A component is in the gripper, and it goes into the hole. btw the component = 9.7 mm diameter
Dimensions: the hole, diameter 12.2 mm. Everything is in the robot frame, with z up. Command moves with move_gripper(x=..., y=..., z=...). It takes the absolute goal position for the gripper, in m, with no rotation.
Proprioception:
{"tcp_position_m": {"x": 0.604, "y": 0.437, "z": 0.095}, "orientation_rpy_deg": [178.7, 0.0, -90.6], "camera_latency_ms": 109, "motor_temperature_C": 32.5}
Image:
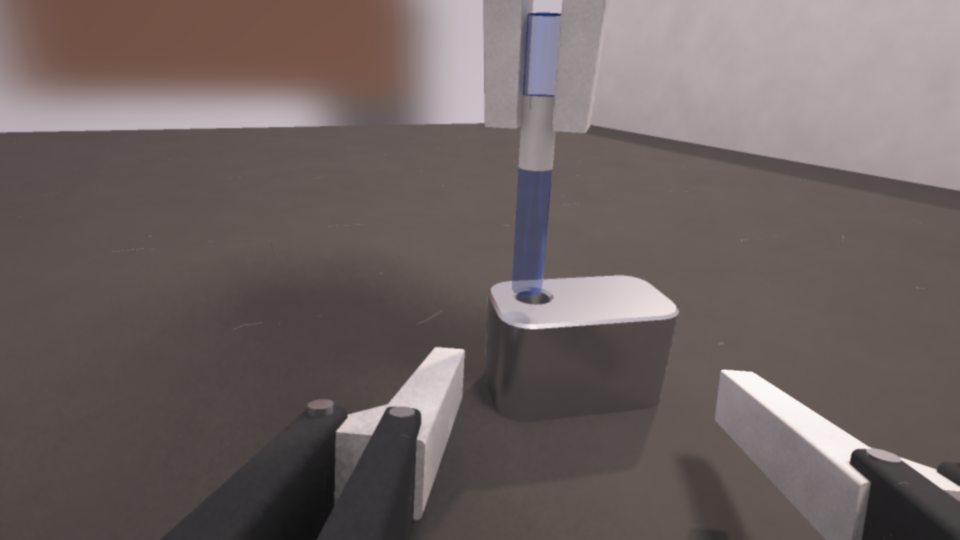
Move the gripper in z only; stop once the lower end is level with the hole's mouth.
move_gripper(x=0.604, y=0.437, z=0.088)
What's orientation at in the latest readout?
[178.7, 0.0, -90.6]
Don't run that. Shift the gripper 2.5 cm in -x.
move_gripper(x=0.579, y=0.437, z=0.095)
